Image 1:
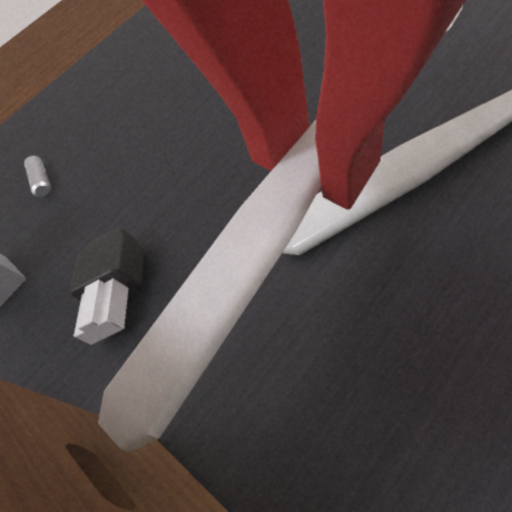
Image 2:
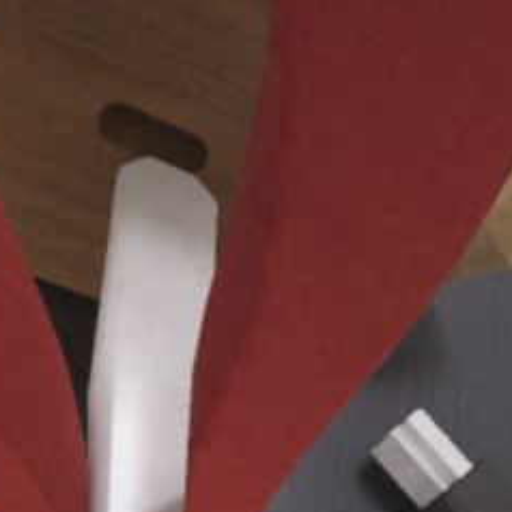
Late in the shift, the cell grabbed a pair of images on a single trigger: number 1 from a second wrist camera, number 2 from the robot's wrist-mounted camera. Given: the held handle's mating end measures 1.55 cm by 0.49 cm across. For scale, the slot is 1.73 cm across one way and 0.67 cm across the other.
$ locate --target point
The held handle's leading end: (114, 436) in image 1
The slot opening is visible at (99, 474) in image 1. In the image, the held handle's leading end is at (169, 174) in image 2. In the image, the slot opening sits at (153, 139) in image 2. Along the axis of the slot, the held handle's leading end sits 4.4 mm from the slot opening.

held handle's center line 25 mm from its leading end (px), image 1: (208, 303)
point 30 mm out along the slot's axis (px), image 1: (217, 303)
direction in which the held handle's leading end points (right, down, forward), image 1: [-0.50, 0.76, -0.40]
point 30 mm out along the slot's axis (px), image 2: (138, 284)
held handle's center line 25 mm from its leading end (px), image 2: (158, 296)
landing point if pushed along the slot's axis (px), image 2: (171, 155)
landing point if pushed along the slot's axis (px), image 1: (95, 463)
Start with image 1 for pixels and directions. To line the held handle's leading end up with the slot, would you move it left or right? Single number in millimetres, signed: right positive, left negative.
+1
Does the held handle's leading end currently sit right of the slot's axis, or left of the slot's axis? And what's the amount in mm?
1 mm left
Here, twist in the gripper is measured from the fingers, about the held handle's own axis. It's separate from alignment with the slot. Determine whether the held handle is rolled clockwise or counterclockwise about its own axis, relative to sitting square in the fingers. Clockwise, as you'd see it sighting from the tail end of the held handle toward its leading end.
clockwise
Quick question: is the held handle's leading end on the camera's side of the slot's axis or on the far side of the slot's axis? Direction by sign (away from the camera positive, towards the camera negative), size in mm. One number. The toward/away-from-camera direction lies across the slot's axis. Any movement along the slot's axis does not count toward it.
+3
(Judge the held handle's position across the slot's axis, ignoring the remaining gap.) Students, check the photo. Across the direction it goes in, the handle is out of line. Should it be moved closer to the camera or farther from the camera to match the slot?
Closer
